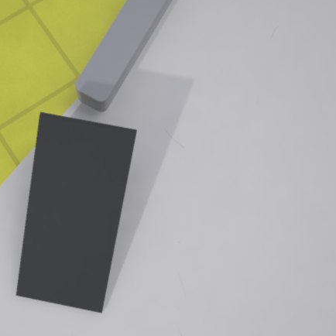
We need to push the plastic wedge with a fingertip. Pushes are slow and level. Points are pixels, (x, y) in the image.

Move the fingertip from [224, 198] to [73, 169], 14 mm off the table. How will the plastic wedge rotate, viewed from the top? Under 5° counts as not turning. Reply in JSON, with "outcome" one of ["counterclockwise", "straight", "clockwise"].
{"outcome": "counterclockwise"}
